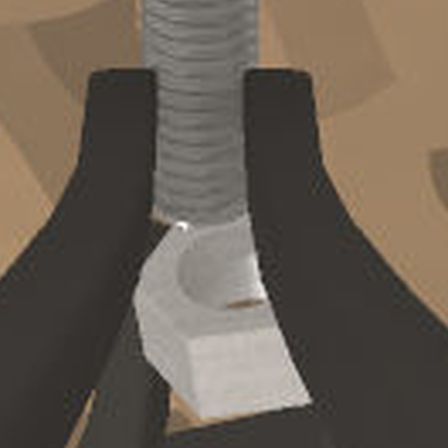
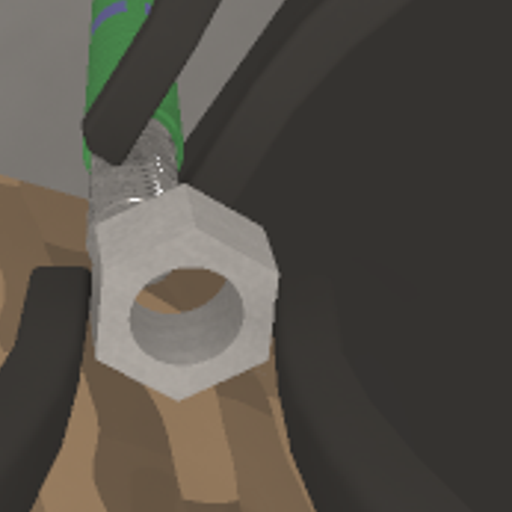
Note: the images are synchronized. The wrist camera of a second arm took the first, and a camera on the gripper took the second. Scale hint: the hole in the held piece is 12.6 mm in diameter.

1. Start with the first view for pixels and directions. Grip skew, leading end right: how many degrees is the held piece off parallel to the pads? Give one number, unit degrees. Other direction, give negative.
-8

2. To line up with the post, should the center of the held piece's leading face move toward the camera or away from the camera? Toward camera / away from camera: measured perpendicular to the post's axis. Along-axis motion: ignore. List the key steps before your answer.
The first view: leading end at (236, 266), post at (199, 196)
The second view: leading end at (175, 267), post at (135, 244)
Let g be the gap along the axis, d the offset away from the first view's camera, and s the offset to the right in the first view
s ≈ 3.9 mm
In the first view it looks 6.9 mm out along the axis: 0.82 g - 0.58 d + 0.01 s = 6.9
In the second view it looks 2.7 mm out along the axis: 0.4 g + 0.78 d + 0.49 s = 2.7
Solving: g = 6.7 mm, d = -2.4 mm
So: Away

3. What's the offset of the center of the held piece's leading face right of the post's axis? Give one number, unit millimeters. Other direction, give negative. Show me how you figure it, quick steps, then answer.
Leading end at (236, 266), post at (199, 196)
Gap along the axis ≈ 6.7 mm
Pushed straight on, it lands at (237, 210)
Its miss has a component of 37.7 px right
Scale that way ≈ 9.76 px/mm
Offset = 37.7 / 9.76 = 3.9 mm
So: 3.9

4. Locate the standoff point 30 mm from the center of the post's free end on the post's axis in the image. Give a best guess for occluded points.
(198, 430)

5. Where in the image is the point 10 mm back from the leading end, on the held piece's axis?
(249, 340)

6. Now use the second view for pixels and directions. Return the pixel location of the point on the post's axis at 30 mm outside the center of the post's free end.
(138, 364)

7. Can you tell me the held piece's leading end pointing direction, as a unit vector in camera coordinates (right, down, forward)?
[-0.10, -0.38, 0.92]

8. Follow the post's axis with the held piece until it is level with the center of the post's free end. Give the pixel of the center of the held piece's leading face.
(173, 243)

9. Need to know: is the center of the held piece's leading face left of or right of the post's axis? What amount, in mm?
Right, 4.5 mm

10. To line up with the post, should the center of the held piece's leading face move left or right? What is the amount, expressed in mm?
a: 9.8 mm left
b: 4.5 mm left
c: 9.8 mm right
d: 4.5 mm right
b
